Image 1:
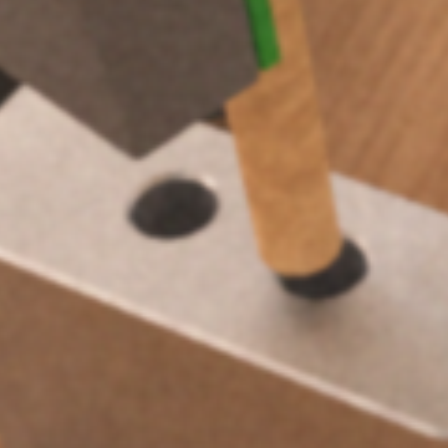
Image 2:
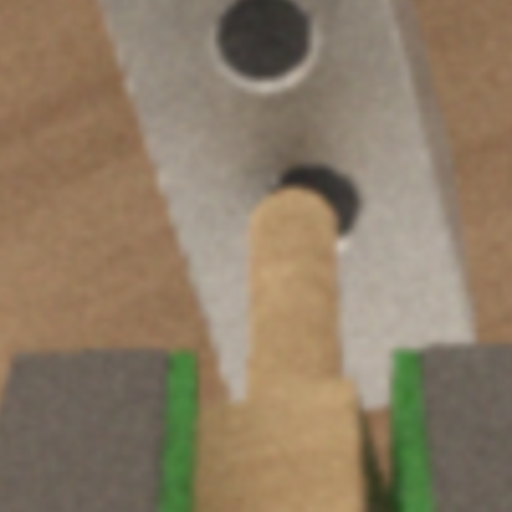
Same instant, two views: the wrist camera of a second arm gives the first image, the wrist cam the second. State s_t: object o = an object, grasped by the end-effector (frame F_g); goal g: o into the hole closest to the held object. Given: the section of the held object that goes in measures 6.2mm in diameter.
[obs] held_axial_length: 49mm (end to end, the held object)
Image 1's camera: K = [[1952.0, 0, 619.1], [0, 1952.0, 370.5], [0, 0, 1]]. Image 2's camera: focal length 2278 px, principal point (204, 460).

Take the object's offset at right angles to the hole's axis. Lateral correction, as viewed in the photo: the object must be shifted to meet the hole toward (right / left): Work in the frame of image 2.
Right
